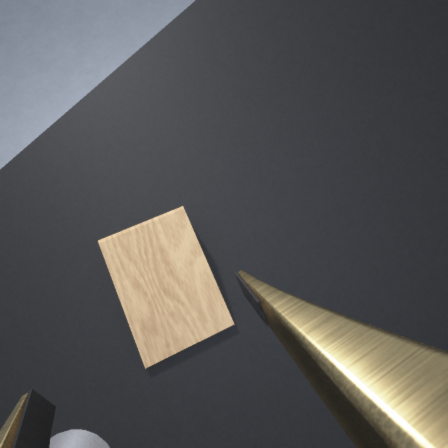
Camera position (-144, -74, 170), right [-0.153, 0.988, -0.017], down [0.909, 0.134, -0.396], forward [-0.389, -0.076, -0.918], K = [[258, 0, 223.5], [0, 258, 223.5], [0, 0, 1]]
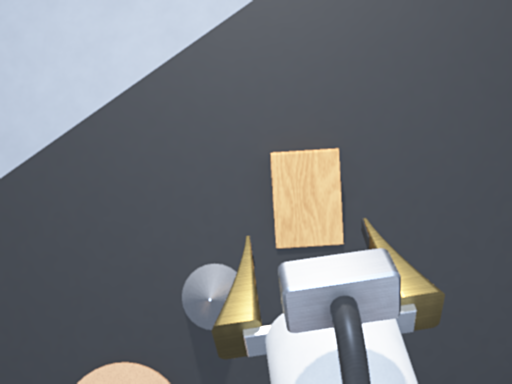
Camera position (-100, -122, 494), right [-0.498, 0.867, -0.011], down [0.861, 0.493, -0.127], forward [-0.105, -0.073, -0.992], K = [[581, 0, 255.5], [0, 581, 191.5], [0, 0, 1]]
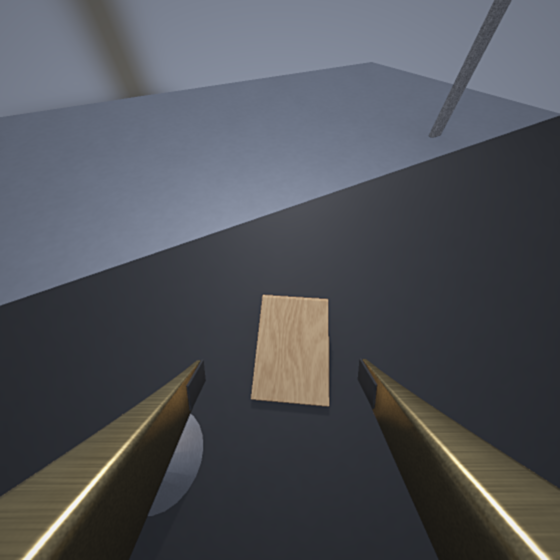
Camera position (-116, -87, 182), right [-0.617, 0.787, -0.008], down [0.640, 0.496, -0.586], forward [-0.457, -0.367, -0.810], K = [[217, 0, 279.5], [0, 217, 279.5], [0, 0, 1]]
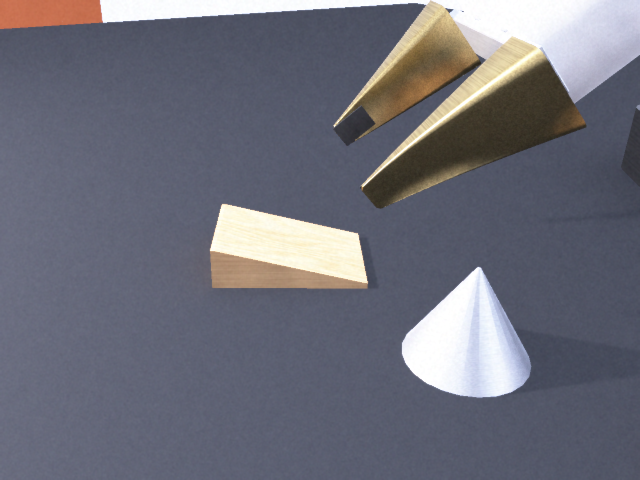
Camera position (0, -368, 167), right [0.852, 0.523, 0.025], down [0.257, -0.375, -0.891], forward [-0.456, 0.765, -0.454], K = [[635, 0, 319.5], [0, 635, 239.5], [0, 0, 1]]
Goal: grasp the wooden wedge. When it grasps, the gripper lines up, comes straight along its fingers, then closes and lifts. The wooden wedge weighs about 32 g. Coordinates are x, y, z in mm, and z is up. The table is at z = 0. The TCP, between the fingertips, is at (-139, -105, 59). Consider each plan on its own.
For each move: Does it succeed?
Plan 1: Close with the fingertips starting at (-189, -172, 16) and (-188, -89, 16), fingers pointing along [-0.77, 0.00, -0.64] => No.
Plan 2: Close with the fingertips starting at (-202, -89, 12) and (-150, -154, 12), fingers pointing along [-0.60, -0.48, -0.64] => Yes.
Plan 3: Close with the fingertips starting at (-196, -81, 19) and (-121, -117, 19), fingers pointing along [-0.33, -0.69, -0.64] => No.
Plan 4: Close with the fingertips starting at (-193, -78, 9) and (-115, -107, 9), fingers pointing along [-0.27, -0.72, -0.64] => No.
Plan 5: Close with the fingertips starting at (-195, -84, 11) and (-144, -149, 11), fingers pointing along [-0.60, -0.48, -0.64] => Yes.
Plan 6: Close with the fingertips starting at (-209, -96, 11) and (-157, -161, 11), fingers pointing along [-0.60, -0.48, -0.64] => Yes.
